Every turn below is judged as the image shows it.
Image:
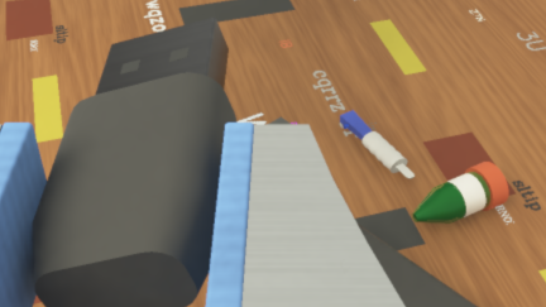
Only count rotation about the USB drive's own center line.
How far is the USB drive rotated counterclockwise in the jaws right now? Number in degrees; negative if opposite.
17

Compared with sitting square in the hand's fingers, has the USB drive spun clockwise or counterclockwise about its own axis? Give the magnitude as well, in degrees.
Counterclockwise, 17 degrees

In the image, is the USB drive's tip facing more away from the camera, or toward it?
Away
